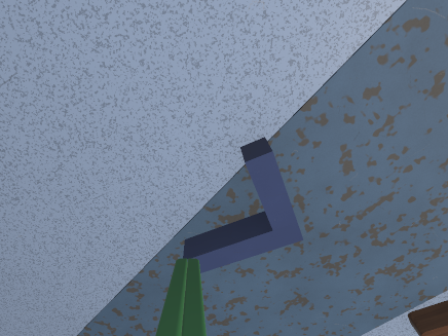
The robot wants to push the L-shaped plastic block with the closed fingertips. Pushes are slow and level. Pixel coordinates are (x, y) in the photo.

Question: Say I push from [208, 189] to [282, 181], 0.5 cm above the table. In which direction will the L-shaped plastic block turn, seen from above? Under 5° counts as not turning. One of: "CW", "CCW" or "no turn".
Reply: CW
